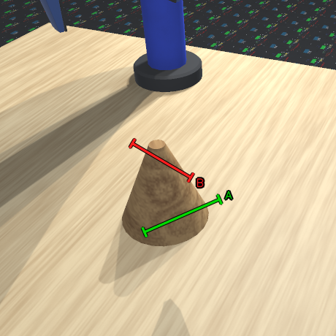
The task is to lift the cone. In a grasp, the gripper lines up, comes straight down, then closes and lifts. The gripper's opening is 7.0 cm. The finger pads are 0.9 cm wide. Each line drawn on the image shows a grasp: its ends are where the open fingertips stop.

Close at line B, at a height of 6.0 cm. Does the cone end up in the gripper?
Yes.
